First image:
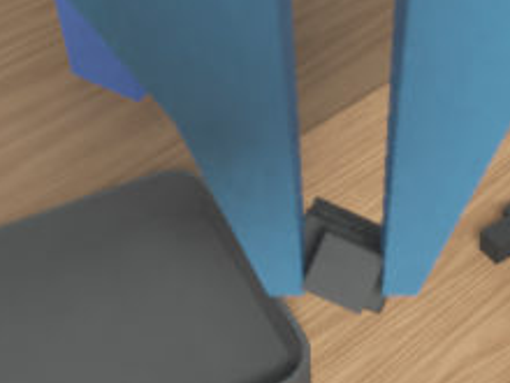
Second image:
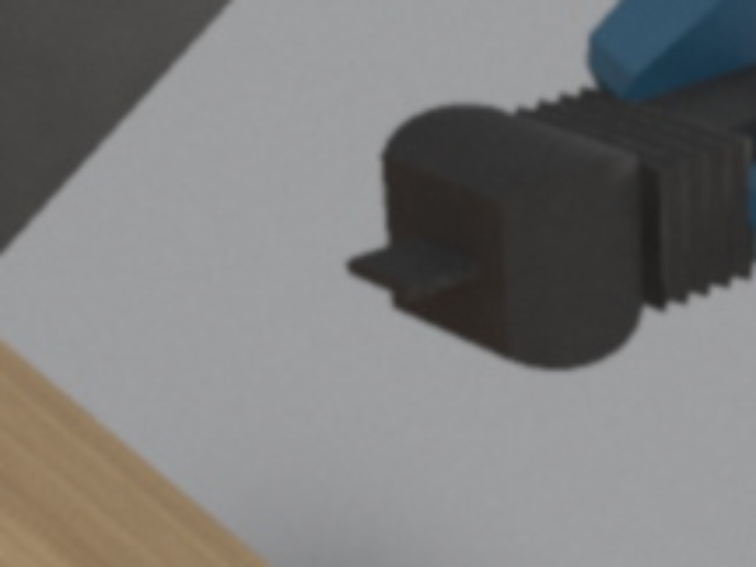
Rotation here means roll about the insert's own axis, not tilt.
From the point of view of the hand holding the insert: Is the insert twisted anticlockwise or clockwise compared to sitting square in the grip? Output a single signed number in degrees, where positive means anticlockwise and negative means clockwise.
-24
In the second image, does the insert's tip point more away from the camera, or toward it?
Toward
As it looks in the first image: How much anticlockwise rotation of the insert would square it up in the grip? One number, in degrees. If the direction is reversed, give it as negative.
24
